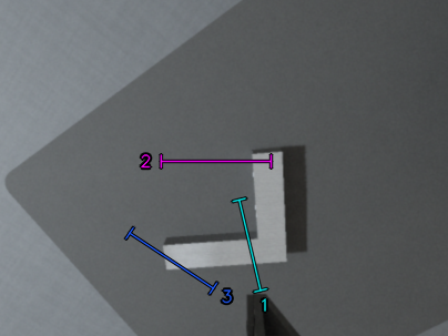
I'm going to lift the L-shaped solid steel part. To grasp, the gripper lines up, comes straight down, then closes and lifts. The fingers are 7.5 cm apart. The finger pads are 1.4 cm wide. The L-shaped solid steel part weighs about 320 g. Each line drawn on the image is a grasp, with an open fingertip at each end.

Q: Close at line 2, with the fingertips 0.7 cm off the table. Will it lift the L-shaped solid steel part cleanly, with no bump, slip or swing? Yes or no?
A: No
